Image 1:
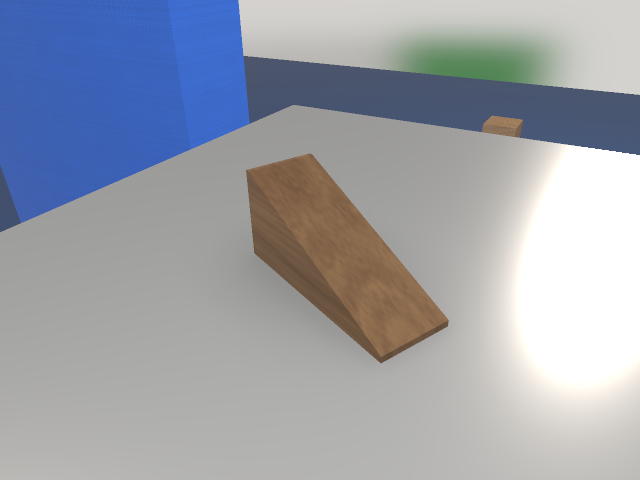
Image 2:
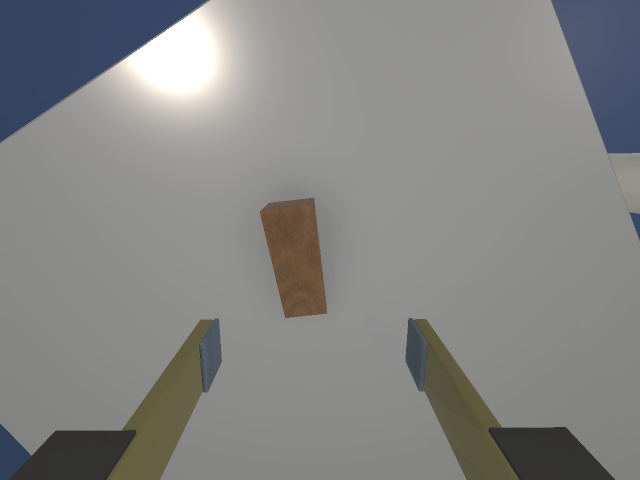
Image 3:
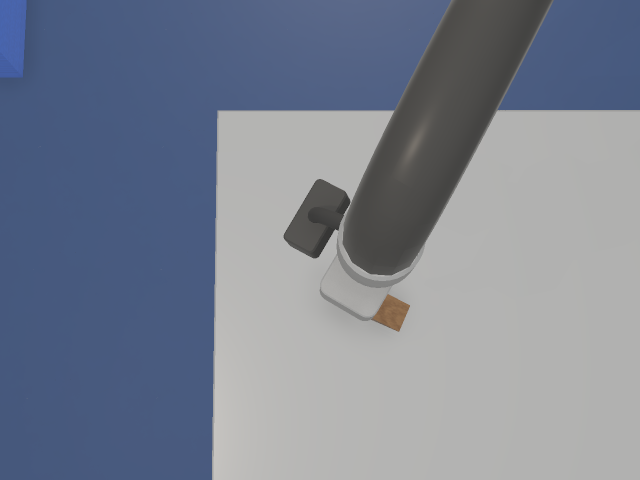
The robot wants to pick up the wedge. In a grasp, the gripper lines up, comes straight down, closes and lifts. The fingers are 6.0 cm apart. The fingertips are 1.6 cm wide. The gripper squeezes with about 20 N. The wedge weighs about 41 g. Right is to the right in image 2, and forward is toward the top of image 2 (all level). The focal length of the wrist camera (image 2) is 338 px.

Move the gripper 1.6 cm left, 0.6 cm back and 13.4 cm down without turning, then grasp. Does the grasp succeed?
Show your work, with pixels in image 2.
Open fingertips: [249, 249] and [333, 249]
Their height above the table: 1.2 cm
Way in: clear.
The fingers overlap it by 2.0 cm from their tips.
Width at the pads: 3.4 cm
Once gripped, the pads press on it about 5° from head-on.
Weight: about 41 g
Center of mass: [296, 247], 0.2 cm horizontally from the middle of where it's gripped
The pads can hold that.
Answer: Yes.

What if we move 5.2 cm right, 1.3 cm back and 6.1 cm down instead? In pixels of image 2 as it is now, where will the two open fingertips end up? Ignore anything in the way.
[357, 300] and [474, 299]

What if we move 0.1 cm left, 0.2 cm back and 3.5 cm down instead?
[240, 302] and [382, 302]

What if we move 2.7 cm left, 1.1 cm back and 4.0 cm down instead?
[186, 315] and [321, 315]

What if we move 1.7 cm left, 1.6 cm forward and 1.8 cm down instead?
[185, 274] and [350, 274]

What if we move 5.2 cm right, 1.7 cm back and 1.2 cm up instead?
[386, 409] and [582, 408]

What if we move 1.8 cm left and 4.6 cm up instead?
[60, 466] and [376, 463]
